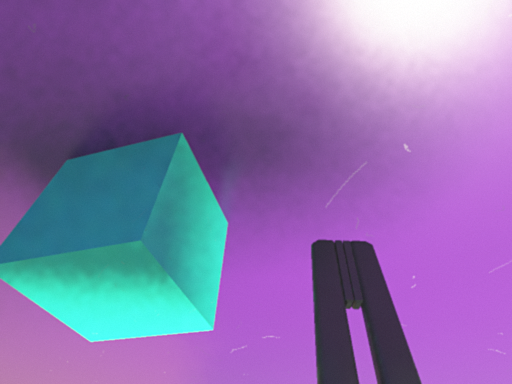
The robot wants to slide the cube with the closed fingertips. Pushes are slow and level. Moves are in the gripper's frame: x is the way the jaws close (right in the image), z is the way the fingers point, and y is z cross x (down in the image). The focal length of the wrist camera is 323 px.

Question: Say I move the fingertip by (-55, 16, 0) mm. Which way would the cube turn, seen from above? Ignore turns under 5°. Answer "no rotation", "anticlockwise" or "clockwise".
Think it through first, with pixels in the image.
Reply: The push goes from (340, 243) to (168, 269).
In the image, it goes mostly left.
The center of mass is at (135, 239). Projected to the push's height, it's at (121, 274).
The push's line passes through the center of mass.
Pushing left, through the center of mass, slides it with almost no turn.
Answer: no rotation
